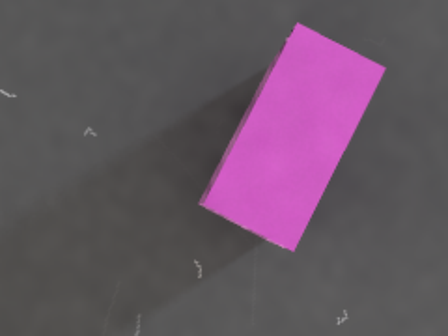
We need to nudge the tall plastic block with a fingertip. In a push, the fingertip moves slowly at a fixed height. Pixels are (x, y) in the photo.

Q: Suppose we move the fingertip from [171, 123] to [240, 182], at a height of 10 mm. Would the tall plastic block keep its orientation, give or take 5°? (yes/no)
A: no
